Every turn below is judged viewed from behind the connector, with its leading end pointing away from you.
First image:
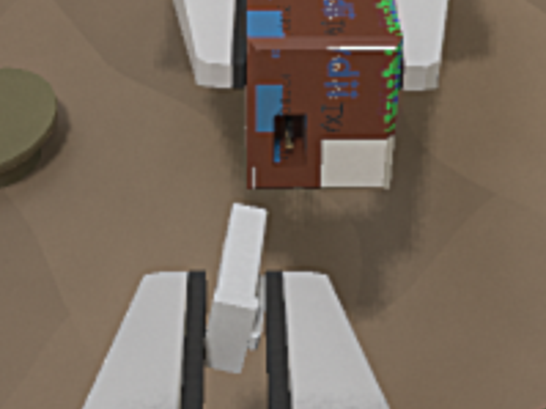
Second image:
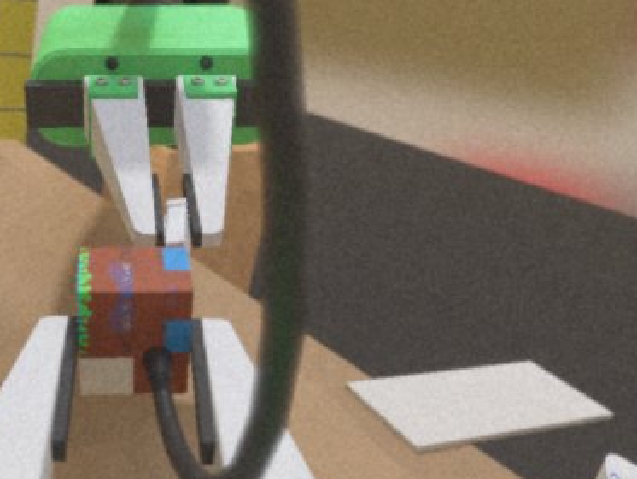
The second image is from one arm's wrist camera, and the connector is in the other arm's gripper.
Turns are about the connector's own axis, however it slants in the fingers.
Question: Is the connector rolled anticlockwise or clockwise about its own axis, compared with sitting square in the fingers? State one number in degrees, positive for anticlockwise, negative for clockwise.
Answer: -10
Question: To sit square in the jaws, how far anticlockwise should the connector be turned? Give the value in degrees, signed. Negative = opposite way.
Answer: 10
